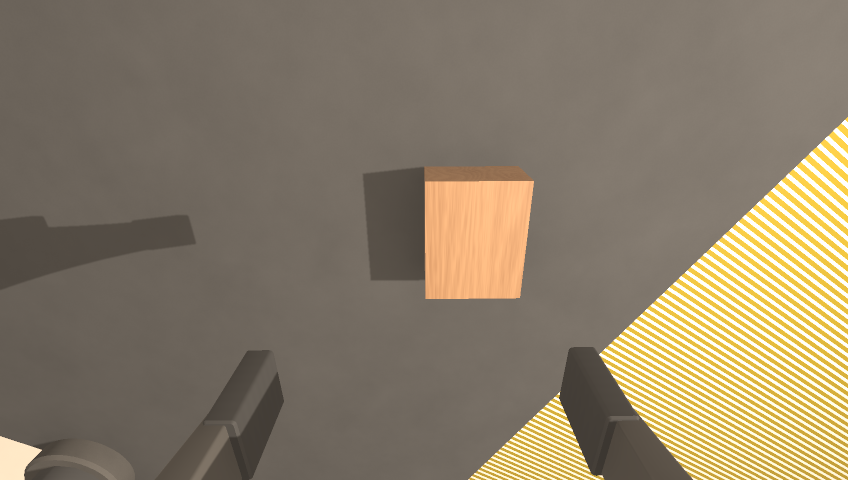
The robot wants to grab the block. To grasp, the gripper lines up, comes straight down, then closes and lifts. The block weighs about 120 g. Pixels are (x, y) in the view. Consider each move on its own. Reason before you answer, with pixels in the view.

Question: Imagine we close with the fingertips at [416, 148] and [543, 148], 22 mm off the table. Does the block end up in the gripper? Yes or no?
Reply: Way in: clear.
Between the pads: nothing. They close 8 mm to the side of it.
Answer: No

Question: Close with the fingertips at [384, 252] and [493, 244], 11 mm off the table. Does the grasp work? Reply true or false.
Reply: Way in: a finger hits the block at [502, 274].
Answer: false

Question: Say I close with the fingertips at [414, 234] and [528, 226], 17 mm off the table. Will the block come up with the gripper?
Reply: Way in: clear.
The fingers overlap it by 22 mm from their tips.
Width at the pads: 65 mm
Once gripped, the pads press on it head-on.
Weight: about 120 g
Center of mass: [472, 232], 0 mm horizontally from the middle of where it's gripped
The pads can hold that.
Answer: Yes.
